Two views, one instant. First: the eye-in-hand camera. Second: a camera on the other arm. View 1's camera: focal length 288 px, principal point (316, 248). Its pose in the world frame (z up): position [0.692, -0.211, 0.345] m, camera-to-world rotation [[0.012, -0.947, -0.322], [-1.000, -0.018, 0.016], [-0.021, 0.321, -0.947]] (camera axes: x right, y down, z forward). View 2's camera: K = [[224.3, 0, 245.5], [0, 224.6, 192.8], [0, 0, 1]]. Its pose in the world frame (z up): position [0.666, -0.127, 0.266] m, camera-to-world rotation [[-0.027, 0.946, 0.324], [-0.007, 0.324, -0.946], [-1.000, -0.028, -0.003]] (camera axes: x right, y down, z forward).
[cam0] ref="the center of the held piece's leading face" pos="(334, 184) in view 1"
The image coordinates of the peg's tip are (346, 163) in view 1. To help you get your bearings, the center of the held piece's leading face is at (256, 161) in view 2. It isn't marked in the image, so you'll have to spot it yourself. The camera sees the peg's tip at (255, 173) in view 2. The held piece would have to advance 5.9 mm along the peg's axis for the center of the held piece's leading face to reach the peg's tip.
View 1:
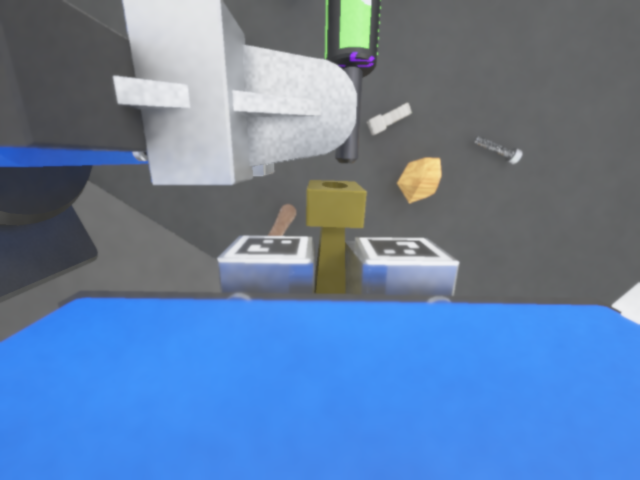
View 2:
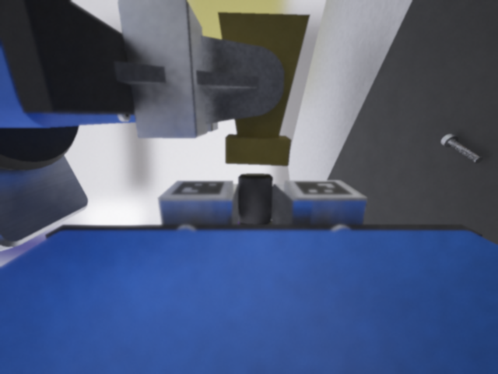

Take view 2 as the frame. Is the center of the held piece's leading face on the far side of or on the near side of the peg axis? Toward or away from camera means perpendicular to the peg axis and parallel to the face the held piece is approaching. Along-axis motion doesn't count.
near side
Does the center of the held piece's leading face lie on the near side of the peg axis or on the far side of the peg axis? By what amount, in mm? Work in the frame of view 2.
near side, 3 mm
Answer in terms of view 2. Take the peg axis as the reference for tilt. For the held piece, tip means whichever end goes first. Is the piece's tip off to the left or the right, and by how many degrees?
The left, 1.8°
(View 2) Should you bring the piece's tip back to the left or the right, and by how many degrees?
The right, 1.8°
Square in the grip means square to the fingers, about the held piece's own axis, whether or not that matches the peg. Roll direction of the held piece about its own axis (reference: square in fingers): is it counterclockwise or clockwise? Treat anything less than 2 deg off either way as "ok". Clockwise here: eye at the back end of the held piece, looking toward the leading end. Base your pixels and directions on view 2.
ok
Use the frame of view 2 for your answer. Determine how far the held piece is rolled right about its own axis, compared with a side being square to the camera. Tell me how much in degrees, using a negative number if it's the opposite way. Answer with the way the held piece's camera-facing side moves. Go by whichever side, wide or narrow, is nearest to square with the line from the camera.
1.8
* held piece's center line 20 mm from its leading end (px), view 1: (330, 251)
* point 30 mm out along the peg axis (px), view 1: (341, 264)
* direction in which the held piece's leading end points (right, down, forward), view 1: [0.04, -0.95, -0.32]
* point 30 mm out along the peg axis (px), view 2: (256, 94)
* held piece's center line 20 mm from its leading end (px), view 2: (258, 106)
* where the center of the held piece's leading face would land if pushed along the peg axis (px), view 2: (256, 175)
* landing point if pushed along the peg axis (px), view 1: (335, 163)
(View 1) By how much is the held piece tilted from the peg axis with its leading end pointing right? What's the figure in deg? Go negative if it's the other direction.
1.5
